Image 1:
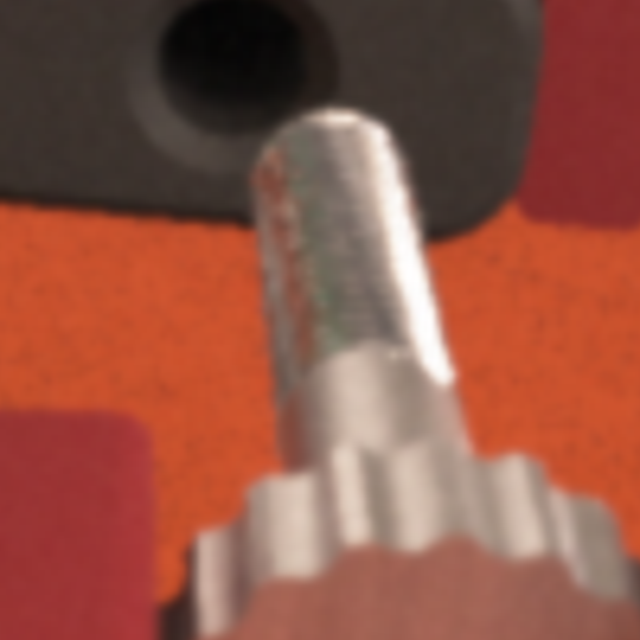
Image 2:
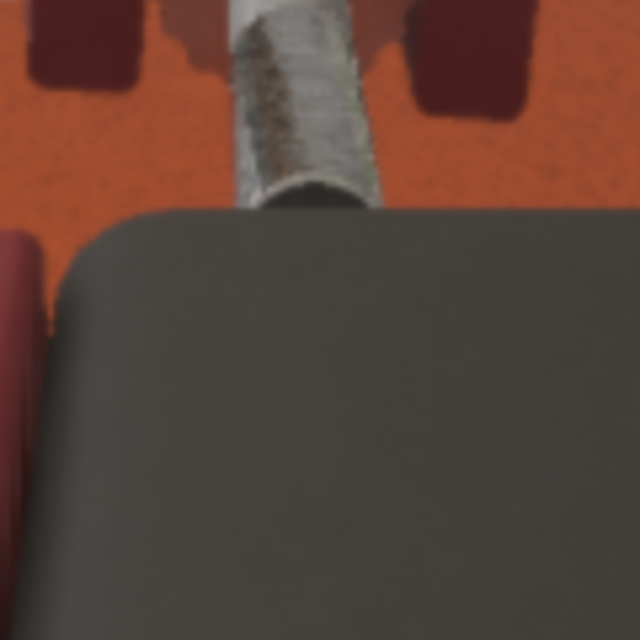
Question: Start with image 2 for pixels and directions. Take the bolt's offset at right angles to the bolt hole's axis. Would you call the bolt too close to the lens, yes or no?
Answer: No
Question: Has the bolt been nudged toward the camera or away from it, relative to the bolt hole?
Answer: Away from it
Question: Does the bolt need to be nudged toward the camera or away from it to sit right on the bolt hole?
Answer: Toward it
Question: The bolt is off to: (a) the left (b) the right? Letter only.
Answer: a
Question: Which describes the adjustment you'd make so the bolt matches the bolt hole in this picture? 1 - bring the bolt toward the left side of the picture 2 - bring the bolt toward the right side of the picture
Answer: 2
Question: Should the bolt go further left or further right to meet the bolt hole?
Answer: right
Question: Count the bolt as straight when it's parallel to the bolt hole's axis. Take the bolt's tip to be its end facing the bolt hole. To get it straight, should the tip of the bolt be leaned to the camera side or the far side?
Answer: Lean it 3° to the far side.
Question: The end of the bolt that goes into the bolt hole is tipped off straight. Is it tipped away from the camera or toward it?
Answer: toward
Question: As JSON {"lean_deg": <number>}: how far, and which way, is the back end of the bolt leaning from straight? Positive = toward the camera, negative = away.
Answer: {"lean_deg": -3}
